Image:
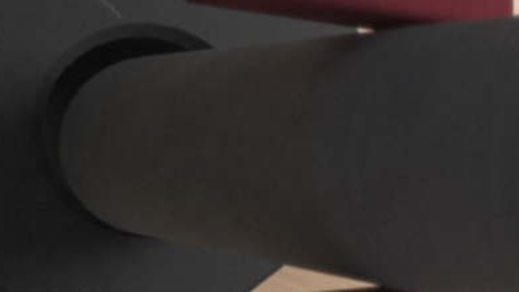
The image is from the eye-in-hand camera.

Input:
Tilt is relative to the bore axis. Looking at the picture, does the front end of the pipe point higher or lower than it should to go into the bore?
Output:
higher
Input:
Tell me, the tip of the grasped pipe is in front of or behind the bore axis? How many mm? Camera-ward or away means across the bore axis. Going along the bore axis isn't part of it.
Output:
0.2 mm in front
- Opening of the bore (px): (155, 130)
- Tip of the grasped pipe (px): (159, 146)
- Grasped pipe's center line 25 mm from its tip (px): (232, 149)
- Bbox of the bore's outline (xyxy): [46, 36, 247, 225]
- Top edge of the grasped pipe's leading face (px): (153, 56)
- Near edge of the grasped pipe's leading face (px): (59, 151)
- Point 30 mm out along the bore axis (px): (242, 125)
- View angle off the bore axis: 21°
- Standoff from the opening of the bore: 2.0 mm
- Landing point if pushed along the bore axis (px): (154, 146)
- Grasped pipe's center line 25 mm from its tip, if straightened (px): (232, 143)
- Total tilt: 2°
